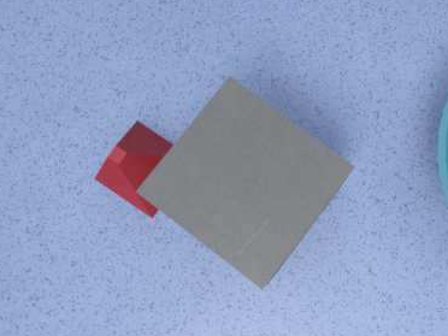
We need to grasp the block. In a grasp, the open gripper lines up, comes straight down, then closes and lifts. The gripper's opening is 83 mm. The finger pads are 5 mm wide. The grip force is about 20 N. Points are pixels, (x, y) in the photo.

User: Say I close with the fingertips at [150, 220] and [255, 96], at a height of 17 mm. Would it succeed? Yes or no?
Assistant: No
